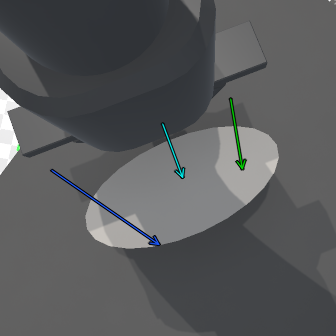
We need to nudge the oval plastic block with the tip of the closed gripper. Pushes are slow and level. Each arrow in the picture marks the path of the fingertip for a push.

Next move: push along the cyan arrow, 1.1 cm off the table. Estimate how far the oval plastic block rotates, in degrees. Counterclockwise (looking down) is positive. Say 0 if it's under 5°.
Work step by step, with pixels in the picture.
The push goes from (162, 123) to (182, 177).
In the picture, it goes mostly down.
The center of mass is at (185, 189).
The push's line passes through the center of mass.
Pushing down, through the center of mass, slides it with almost no turn.
Answer: 0
